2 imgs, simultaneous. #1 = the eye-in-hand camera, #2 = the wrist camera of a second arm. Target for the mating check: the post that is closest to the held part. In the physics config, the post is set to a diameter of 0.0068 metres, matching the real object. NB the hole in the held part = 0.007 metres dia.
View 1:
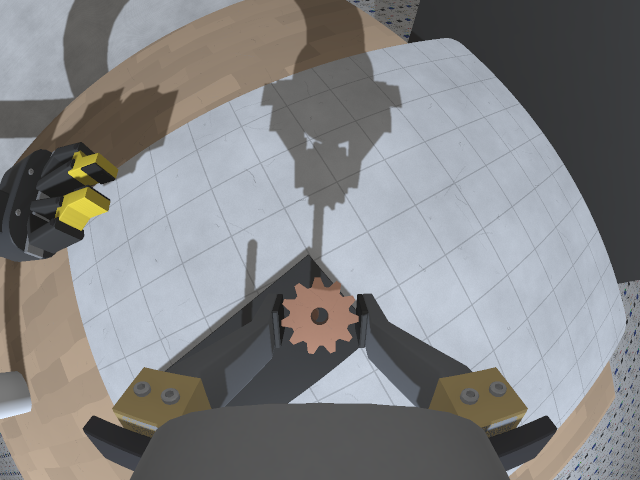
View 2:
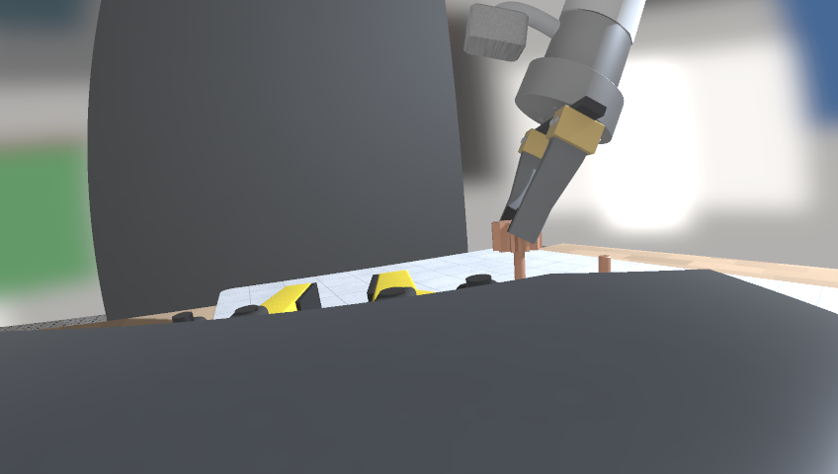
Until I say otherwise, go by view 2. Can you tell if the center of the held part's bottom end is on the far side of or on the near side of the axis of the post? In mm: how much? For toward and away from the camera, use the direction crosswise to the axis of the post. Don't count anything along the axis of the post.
far side, 4 mm
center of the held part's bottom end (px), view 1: (319, 314)
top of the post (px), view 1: (311, 314)
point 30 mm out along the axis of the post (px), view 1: (308, 318)
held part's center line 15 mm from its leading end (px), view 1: (319, 316)
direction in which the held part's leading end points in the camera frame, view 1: [0.00, 0.24, 0.97]
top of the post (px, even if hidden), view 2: (519, 249)
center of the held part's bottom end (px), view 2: (517, 248)
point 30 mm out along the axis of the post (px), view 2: (516, 200)
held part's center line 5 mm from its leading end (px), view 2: (517, 240)
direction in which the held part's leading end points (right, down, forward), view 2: [0.08, 0.99, 0.11]
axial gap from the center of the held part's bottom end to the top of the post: 0 mm
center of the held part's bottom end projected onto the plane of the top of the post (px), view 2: (517, 248)
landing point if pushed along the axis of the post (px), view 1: (319, 314)
